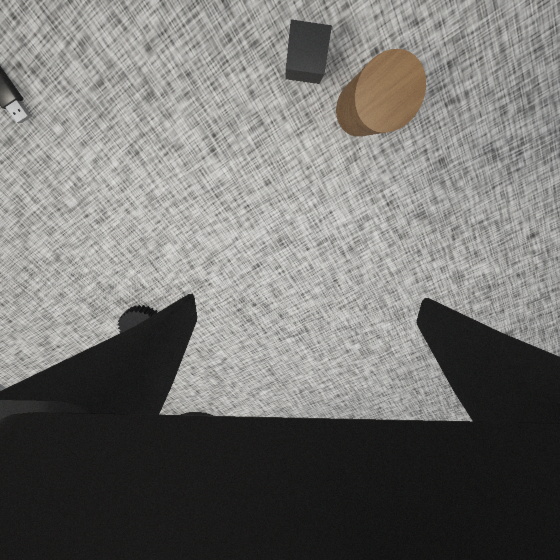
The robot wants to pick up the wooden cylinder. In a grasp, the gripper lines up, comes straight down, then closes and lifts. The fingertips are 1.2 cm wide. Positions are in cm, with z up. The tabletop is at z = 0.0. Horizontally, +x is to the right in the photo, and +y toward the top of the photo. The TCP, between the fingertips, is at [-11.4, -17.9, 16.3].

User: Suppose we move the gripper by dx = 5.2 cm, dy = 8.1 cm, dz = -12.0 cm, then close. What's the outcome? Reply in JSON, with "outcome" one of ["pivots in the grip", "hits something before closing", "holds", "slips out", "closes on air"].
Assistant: {"outcome": "holds"}

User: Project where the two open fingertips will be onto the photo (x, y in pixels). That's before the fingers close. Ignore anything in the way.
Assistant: [309, 109] and [444, 110]

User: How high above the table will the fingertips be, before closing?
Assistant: 4.3 cm

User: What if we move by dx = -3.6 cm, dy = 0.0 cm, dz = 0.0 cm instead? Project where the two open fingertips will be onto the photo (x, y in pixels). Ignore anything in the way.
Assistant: [109, 306] and [330, 309]

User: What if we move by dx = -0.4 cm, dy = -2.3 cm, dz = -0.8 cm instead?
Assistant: [198, 340] and [391, 344]

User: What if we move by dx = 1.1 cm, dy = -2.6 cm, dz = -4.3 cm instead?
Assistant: [241, 307] and [395, 310]

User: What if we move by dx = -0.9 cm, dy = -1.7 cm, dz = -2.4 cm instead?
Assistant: [196, 311] and [373, 314]
